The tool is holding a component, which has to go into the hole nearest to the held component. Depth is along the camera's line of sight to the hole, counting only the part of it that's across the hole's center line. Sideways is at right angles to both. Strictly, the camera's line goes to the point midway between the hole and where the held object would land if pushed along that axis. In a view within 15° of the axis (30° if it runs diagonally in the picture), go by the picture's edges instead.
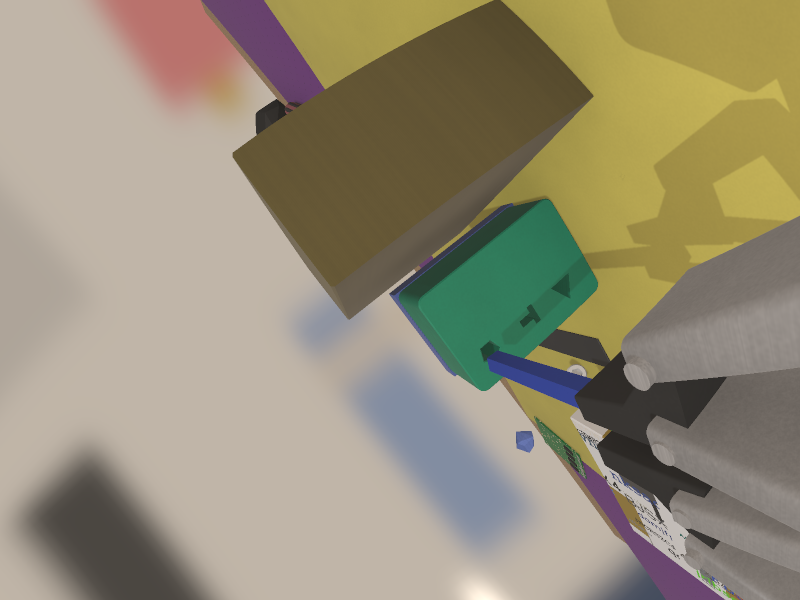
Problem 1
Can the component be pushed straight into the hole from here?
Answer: Not yet. Swing the component's rear end 3° down in the image and 3° farther from the camera, pivoting on its tip. Twist it 5° counterclockwise, as seen from its rear end. Move the component 2 mm up in the image and 1 mm farther from the camera. Then push it straight in.
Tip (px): (496, 361)
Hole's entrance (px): (490, 351)
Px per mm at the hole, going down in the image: 2.8
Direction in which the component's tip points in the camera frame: [-0.20, -0.02, 0.98]
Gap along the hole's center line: 8 mm
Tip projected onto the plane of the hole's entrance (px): (486, 356)
